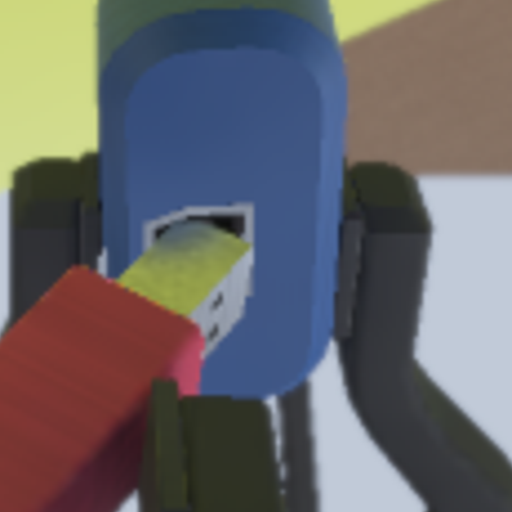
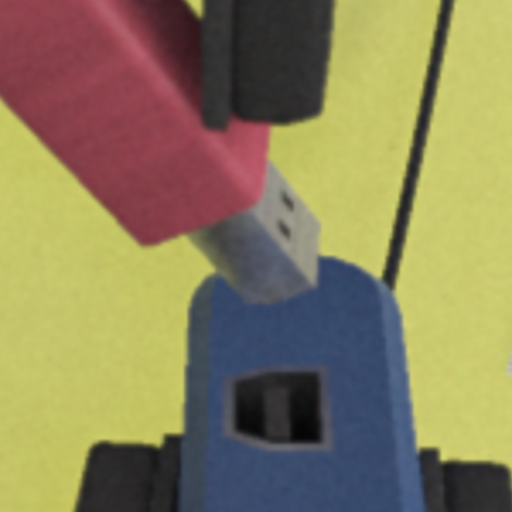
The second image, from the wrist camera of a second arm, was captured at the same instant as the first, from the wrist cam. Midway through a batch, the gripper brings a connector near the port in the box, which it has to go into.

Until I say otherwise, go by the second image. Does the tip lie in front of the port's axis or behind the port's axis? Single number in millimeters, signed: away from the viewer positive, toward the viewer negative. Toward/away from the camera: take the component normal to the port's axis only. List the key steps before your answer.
The second image: tip at (285, 269), port at (277, 407)
The first image: tip at (211, 261), port at (199, 253)
Let g be the gap along the axis, d the offset away from the second image's camera, and s the offset to the right in the second image
s ≈ 0.0 mm
In the second image it looks 12.4 mm out along the axis: 0.67 g + 0.74 d = 12.4
In the first image it looks 0.8 mm out along the axis: 0.62 g - 0.78 d + 0.1 s = 0.8
Solving: g = 10.5 mm, d = 7.3 mm
So: 7.3

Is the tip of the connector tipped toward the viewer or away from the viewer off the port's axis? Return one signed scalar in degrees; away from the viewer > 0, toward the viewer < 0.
3

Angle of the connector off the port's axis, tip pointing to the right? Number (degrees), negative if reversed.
34
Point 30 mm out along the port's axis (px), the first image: (222, 491)
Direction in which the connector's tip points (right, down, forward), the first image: [0.57, -0.56, 0.60]
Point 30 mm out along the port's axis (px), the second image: (291, 140)
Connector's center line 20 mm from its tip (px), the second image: (152, 115)
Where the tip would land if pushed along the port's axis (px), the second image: (280, 350)
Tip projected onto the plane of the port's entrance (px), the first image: (203, 188)
